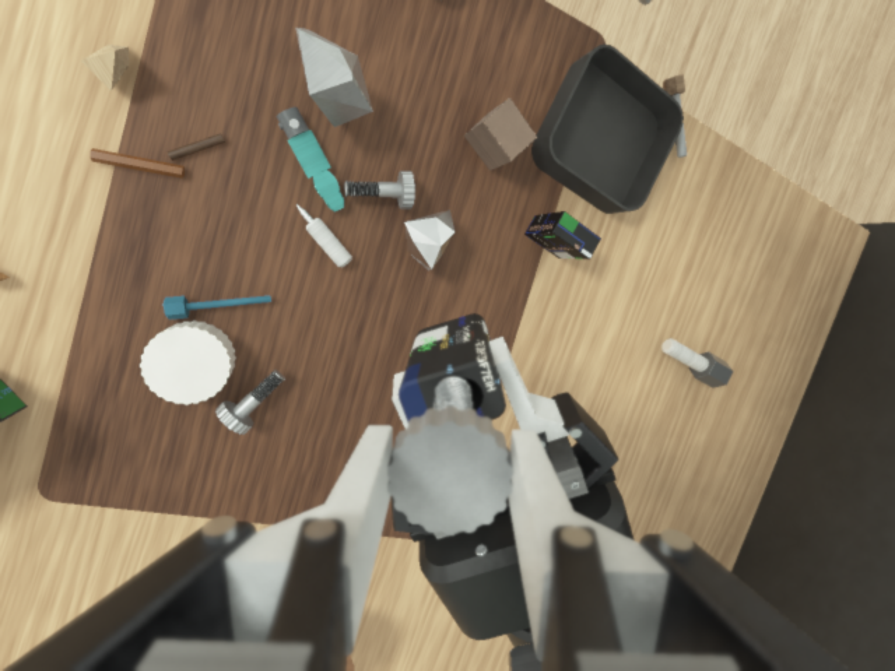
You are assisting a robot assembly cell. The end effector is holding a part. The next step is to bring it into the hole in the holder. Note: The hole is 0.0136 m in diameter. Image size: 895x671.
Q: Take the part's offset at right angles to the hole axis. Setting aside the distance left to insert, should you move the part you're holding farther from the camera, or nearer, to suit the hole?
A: Farther
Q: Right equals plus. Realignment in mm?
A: 3 mm
